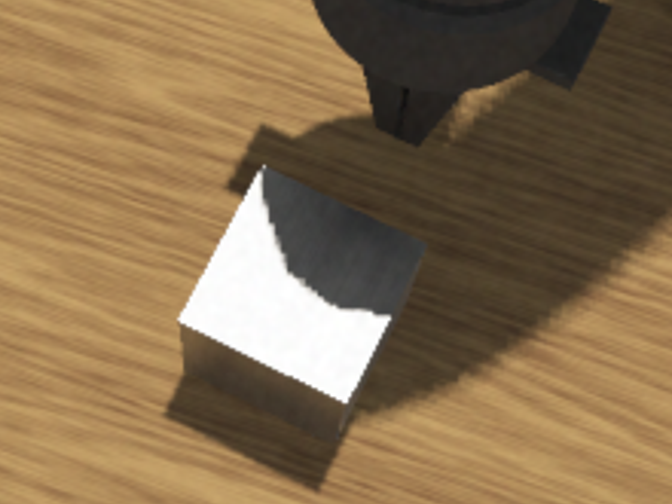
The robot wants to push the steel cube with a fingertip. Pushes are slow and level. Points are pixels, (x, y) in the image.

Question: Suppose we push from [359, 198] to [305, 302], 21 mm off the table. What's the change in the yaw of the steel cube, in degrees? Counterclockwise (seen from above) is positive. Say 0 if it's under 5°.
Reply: 0
